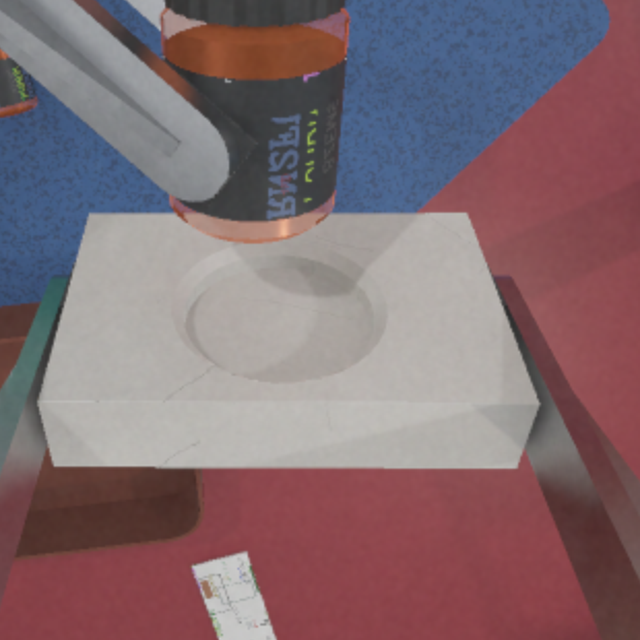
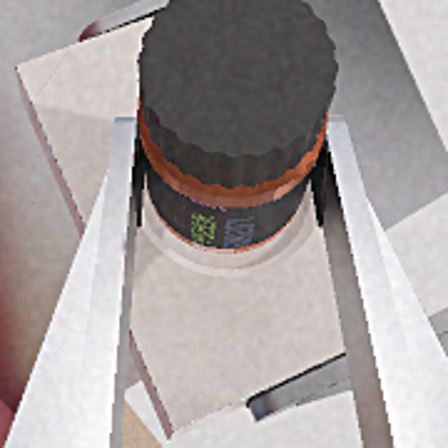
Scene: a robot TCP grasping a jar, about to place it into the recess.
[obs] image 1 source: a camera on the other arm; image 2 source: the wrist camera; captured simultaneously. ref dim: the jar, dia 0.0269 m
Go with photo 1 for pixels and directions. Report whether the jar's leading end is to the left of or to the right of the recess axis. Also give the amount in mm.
Left, 5.0 mm
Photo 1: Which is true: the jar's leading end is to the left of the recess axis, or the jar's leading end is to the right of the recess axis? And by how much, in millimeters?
Left, 5.0 mm
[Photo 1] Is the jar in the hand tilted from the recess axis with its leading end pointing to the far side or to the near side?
Near side
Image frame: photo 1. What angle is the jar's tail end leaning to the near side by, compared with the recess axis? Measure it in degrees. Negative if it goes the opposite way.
-5
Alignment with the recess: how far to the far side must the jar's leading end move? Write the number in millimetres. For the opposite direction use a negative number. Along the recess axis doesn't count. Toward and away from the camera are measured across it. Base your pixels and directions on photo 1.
-4.7
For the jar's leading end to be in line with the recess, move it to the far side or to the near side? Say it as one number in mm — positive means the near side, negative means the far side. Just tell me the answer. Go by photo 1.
4.7
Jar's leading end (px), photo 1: (251, 207)
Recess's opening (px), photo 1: (278, 304)
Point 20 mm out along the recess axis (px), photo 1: (282, 208)
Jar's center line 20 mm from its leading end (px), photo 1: (253, 90)
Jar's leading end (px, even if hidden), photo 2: (224, 180)
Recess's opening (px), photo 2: (226, 181)
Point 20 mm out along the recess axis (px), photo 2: (239, 139)
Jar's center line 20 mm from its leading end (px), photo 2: (229, 136)
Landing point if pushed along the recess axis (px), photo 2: (214, 212)
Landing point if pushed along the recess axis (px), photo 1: (251, 286)
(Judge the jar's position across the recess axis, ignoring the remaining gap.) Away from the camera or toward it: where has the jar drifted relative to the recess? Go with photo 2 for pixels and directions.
Toward it
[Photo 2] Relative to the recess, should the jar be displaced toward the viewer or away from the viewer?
Away from the viewer
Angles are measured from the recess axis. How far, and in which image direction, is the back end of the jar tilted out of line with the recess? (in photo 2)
4° to the left
